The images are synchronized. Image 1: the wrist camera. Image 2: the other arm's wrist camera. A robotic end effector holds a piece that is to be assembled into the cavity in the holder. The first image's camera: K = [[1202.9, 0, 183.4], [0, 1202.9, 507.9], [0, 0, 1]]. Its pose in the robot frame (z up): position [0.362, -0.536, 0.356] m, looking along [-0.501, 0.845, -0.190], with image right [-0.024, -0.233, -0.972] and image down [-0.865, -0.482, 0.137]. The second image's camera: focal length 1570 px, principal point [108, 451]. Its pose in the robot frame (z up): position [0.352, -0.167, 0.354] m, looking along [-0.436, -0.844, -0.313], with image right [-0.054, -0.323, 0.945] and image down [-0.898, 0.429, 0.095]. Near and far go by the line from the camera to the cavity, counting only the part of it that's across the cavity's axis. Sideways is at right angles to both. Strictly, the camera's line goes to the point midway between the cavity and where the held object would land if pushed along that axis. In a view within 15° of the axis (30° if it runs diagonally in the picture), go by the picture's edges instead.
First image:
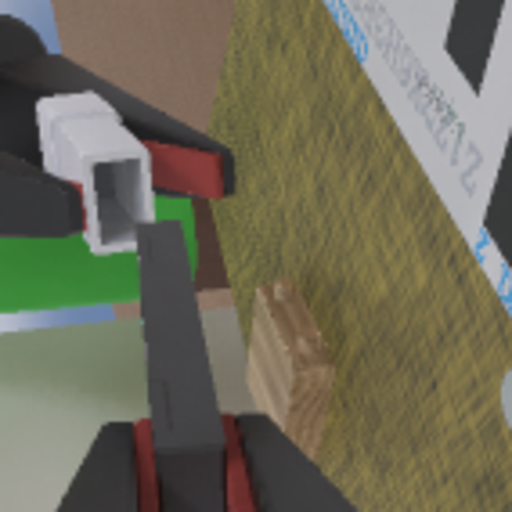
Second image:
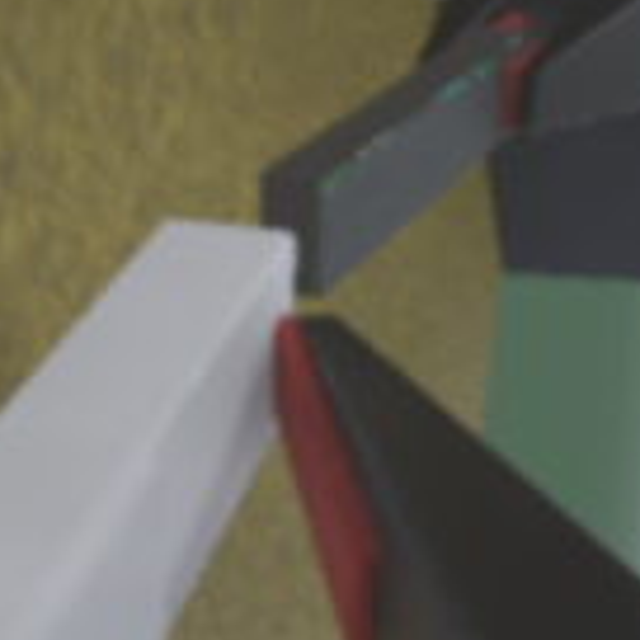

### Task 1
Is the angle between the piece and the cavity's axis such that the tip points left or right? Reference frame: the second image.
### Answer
left

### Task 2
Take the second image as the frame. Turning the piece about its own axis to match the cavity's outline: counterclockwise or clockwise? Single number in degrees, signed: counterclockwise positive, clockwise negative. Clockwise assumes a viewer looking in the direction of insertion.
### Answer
2

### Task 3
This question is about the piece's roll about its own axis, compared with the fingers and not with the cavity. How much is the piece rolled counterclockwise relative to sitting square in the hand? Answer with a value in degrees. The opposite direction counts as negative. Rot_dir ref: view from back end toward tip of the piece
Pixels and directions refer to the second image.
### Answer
0

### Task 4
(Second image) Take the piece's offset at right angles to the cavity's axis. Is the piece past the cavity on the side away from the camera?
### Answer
Yes
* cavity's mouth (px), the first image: [120, 202]
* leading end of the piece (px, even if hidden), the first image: [160, 260]
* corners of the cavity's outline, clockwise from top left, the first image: [91, 163], [139, 157], [147, 239], [100, 245]
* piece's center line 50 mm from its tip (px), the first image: [175, 375]
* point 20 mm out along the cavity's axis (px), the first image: [137, 224]
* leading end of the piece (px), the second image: [287, 238]
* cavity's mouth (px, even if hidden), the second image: [226, 319]
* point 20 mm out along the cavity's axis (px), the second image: [278, 241]
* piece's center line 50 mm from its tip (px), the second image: [428, 130]
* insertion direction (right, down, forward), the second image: [-0.34, 0.48, -0.80]
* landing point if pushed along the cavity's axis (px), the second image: [209, 355]
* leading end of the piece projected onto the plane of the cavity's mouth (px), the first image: [131, 222]
